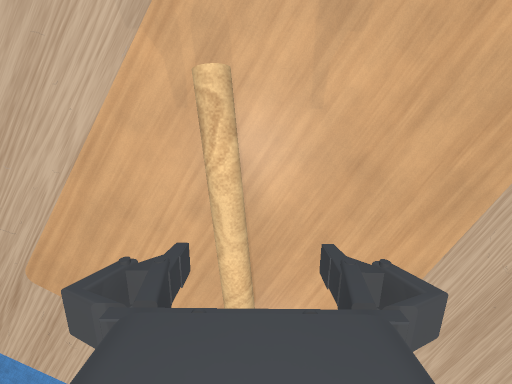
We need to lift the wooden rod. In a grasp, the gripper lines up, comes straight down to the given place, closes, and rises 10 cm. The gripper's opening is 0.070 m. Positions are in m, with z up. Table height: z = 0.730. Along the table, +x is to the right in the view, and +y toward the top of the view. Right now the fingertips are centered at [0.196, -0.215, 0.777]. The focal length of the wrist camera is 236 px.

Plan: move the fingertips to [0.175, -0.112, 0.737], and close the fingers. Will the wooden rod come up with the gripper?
Yes

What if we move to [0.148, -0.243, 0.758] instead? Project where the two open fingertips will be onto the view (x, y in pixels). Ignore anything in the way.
[125, 281] and [235, 282]

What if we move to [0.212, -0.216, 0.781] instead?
[218, 263] and [353, 265]
